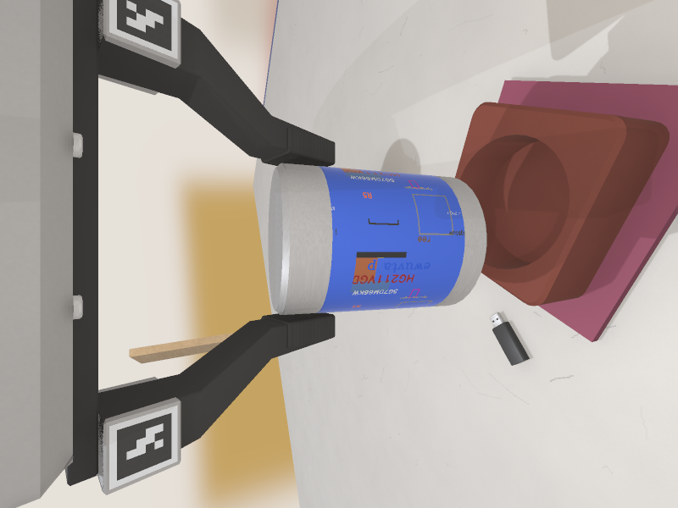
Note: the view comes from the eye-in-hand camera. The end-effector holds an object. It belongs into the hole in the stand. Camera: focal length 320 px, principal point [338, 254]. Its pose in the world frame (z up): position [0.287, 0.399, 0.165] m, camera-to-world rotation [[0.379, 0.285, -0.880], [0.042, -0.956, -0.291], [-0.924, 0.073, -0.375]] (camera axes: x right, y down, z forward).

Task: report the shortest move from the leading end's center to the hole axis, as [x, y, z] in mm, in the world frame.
[5.1, 18.5, 0.0]

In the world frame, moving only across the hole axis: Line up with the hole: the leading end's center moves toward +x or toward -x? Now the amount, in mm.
5.1 mm +x

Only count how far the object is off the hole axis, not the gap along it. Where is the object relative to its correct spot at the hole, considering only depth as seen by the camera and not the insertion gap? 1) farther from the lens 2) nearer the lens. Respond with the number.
1

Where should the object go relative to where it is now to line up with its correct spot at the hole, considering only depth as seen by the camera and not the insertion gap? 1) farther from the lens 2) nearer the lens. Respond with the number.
2

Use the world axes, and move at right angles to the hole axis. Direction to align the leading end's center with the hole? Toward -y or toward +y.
+y

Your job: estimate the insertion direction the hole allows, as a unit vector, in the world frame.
[0.00, 0.00, -1.00]

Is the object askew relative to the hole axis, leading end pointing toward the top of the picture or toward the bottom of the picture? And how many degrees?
4 degrees down

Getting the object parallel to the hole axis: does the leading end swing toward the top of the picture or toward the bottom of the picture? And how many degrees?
4 degrees up

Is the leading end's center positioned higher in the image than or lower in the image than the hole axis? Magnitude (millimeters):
16.8 mm lower

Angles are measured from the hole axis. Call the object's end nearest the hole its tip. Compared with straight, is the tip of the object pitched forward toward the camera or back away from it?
The tip is pitched forward toward the camera.

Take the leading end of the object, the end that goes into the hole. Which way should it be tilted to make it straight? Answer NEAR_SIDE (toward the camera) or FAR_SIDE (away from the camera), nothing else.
FAR_SIDE

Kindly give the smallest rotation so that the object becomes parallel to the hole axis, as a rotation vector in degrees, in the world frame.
[3, 6, 0]
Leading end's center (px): [443, 241]
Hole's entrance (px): [501, 204]
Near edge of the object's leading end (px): [486, 243]
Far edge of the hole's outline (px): [454, 209]
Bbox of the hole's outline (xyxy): [454, 134, 569, 268]
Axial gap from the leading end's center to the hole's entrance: 27.3 mm
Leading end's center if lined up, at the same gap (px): [456, 205]
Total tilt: 6 degrees
